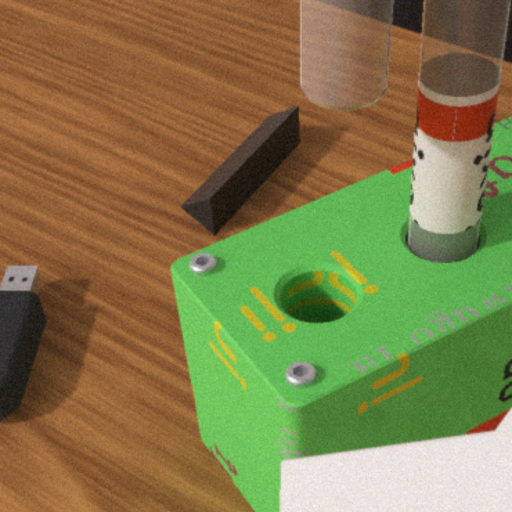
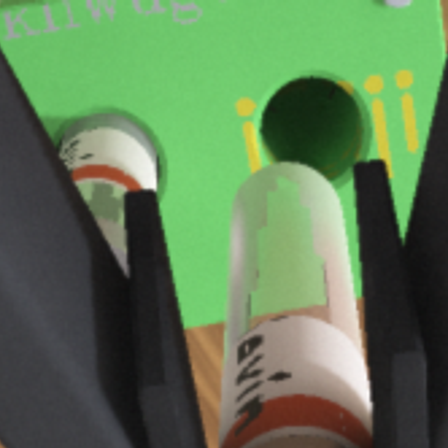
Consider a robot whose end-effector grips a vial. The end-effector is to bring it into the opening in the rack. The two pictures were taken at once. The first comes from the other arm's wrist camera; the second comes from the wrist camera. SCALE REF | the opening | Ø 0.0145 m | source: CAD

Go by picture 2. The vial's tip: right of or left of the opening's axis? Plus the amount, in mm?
left, 5.6 mm
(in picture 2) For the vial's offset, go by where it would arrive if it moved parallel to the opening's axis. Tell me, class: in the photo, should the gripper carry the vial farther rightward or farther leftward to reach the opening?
It should carry it farther rightward.
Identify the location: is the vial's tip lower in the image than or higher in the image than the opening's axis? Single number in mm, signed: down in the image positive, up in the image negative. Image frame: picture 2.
0.8
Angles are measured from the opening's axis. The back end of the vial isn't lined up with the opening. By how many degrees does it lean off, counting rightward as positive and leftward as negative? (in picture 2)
-2°
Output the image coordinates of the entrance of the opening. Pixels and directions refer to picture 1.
(318, 292)
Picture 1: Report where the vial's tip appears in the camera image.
(343, 89)
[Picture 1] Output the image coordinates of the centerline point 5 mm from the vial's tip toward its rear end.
(344, 58)
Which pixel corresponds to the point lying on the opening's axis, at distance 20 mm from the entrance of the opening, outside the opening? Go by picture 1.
(315, 201)
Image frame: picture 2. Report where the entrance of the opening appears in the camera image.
(312, 133)
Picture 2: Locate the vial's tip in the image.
(286, 218)
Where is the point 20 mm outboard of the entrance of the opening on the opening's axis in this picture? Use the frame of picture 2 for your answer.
(322, 170)
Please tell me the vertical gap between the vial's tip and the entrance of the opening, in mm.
38.1 mm
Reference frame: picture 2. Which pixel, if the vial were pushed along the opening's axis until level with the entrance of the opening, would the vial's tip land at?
(272, 140)
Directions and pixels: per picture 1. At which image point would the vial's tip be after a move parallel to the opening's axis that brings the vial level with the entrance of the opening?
(343, 280)
